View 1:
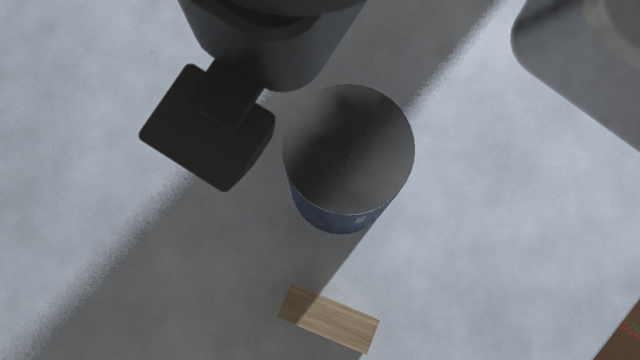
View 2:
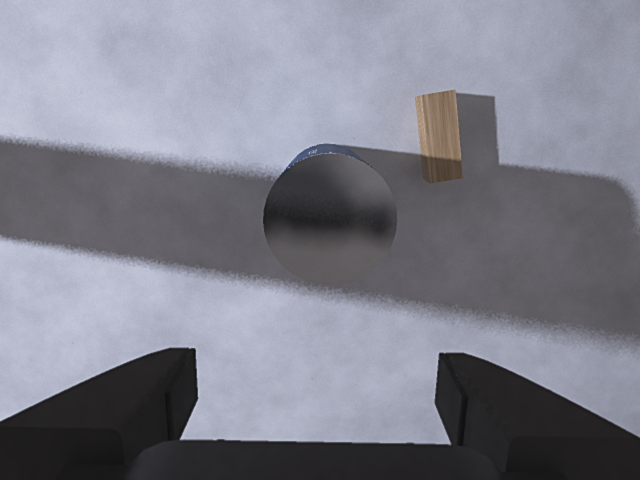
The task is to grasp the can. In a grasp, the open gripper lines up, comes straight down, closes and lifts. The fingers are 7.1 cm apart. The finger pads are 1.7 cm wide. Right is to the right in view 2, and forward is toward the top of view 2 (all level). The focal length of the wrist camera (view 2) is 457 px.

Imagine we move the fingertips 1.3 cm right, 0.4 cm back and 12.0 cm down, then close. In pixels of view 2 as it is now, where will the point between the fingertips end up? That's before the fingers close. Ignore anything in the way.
(342, 267)

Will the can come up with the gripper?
No
